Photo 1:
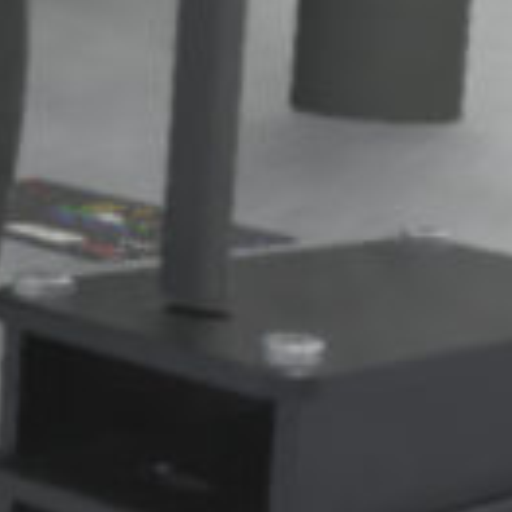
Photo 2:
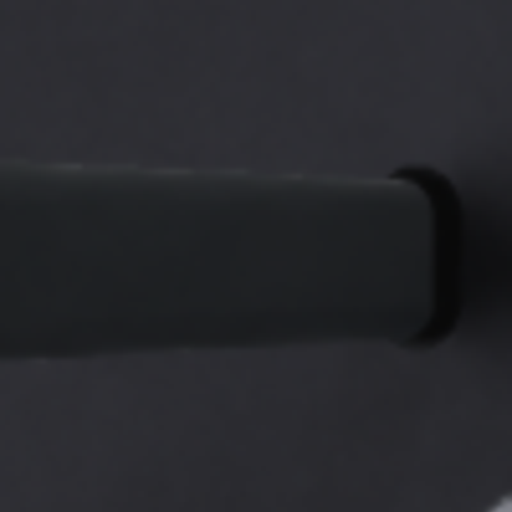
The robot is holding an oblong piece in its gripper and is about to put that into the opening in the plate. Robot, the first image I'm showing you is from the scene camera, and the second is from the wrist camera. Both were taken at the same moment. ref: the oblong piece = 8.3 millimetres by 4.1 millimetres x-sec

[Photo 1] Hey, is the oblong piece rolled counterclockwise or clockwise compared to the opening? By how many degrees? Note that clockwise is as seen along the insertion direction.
0.0 deg
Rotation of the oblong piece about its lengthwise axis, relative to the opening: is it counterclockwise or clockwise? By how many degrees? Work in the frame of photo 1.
0.0 deg
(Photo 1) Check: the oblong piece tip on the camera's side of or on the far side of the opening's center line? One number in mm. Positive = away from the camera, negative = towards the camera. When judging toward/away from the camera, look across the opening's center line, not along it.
0
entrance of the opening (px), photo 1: [192, 311]
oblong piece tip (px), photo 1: [192, 295]
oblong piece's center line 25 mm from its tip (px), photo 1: [208, 55]
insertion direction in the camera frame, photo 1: [-0.08, 0.99, 0.11]
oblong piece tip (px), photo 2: [401, 260]
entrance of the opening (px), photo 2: [416, 258]
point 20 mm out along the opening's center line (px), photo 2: [194, 258]
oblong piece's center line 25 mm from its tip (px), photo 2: [108, 261]
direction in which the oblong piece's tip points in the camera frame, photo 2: [0.33, 0.02, 0.94]
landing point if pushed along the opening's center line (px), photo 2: [416, 260]
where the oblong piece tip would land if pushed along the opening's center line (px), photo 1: [191, 310]
